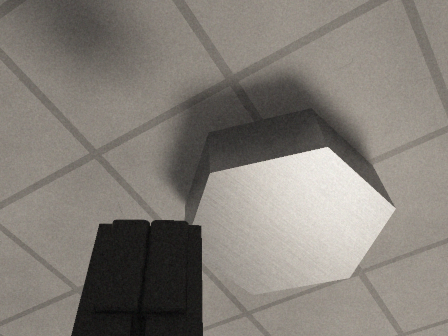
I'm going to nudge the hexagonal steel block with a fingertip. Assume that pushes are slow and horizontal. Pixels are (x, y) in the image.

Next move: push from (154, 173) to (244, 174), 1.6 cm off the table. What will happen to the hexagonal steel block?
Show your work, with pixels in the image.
In the image, it goes mostly right.
The center of mass is at (280, 207). Projected to the push's height, it's at (282, 216).
The push's line passes above the center of mass.
Pushing right, above the center of mass, turns it clockwise.
Answer: It slides, and turns clockwise by about 20° (seen from above).
